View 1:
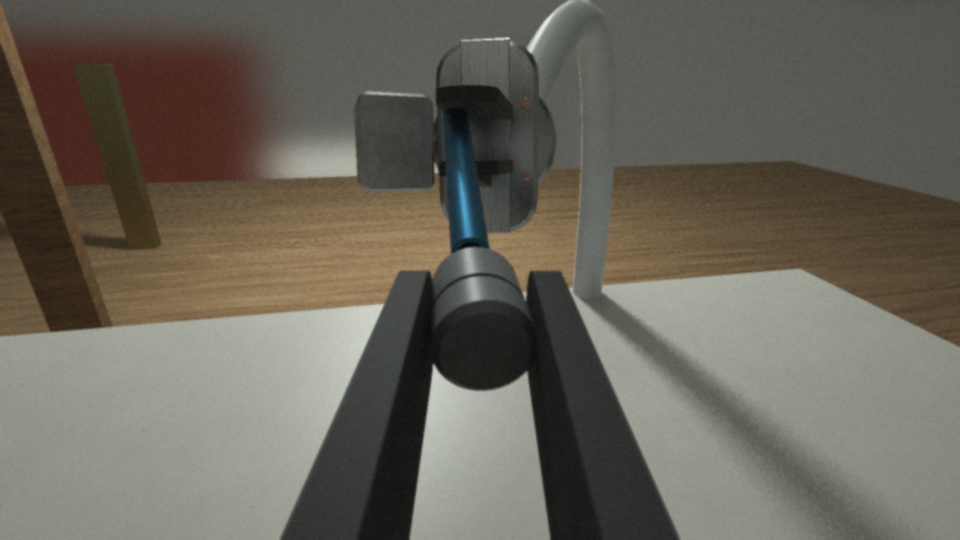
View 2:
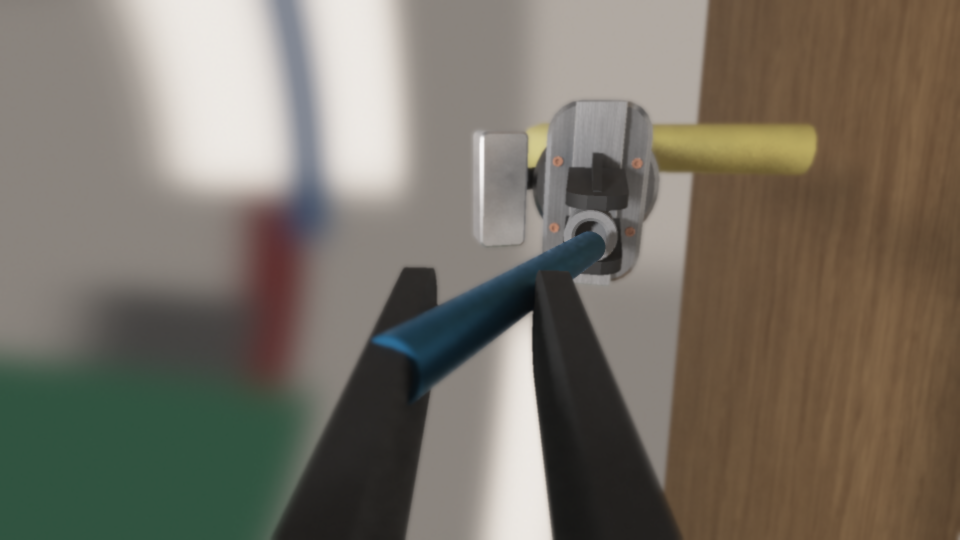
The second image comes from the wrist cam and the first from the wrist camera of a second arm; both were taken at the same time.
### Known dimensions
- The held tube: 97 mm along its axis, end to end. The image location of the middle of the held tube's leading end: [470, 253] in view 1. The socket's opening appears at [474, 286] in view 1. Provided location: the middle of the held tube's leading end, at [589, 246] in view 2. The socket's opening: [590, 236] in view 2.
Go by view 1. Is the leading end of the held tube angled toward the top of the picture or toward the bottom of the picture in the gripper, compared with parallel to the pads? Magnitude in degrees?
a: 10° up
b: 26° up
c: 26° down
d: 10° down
c
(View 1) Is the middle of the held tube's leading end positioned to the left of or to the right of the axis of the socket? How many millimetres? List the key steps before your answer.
Leading end at [470, 253], socket at [474, 286]
Gap along the axis ≈ 17.3 mm
Pushed straight in, it lands at [476, 285]
Its miss has a component of 1.6 px to the right
Scale that way ≈ 4.84 px/mm
Offset = 1.6 / 4.84 = 0.3 mm
=> 0.3 mm right
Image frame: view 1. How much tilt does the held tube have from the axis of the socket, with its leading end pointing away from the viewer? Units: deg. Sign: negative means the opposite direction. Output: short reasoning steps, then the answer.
Leading end at [470, 253]
50 mm back along its center line: [460, 159]
If it were straight, that would be at [460, 196]
The difference has a component of 37.1 px toward the viewer
At about 3.02 px/mm, that's 37.1 / 3.02 = 12.3 mm
Its tail end leans asin(12.3 / 50) = 14° that way, so its leading end points away from the viewer
=> 14
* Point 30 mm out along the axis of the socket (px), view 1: [466, 235]
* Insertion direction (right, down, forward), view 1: [0.08, 0.41, -0.91]
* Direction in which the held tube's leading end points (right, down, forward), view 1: [0.08, 0.63, -0.77]
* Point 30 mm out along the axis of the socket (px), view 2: [590, 254]
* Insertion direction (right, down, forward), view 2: [0.22, -0.23, 0.95]
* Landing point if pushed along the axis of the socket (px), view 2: [589, 237]
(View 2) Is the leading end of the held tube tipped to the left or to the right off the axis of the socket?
Right
